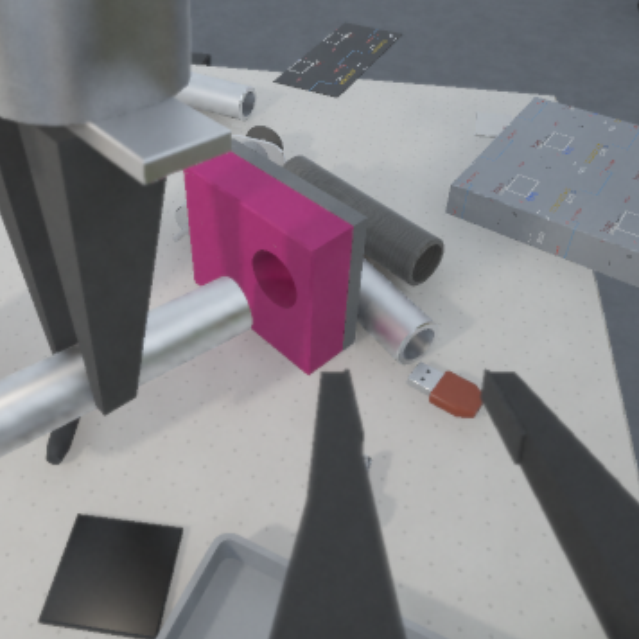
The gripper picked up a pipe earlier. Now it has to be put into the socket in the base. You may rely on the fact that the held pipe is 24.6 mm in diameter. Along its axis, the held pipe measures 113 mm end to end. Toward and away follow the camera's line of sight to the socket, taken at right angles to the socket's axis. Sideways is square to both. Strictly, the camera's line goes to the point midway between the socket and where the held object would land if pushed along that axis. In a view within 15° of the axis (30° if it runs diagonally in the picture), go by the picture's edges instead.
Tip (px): (235, 303)
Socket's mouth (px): (273, 279)
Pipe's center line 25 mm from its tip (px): (182, 329)
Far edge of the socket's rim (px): (260, 287)
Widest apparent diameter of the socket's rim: 66 px
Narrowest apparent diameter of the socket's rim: 33 px
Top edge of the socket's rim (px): (256, 251)
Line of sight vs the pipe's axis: 68 deg
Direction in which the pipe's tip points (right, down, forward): [0.82, -0.36, 0.44]
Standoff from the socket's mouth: 21.6 mm
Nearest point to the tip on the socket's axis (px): (235, 303)
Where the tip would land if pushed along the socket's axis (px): (273, 279)

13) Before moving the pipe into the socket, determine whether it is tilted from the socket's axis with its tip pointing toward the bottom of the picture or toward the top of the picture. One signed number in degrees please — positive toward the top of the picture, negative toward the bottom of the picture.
-5

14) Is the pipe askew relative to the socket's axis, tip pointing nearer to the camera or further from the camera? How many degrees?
4 deg nearer
